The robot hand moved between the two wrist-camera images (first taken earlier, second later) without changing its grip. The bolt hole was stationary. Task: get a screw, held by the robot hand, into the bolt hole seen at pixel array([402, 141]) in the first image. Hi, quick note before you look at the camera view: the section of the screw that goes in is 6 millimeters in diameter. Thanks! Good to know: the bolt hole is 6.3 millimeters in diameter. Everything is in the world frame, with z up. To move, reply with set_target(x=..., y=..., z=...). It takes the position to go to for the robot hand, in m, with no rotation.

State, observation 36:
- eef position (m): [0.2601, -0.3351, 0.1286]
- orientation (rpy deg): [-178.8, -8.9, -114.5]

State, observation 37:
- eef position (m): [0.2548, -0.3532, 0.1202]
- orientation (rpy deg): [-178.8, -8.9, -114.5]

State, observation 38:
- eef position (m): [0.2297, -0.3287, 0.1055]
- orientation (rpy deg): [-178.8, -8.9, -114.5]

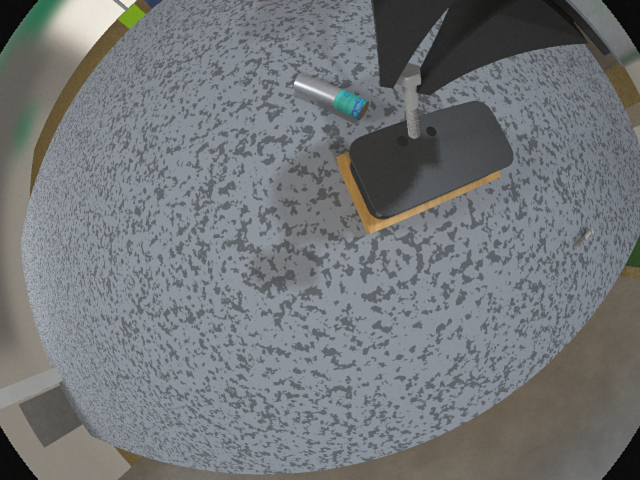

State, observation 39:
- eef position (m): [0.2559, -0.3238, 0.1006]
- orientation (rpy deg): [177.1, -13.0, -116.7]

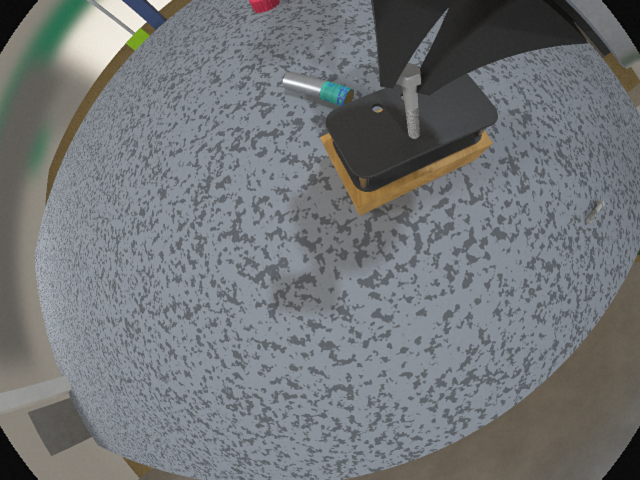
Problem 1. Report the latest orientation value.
[177.1, -13.0, -116.7]
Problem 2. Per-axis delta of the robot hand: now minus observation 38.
[0.0262, 0.0049, -0.0049]
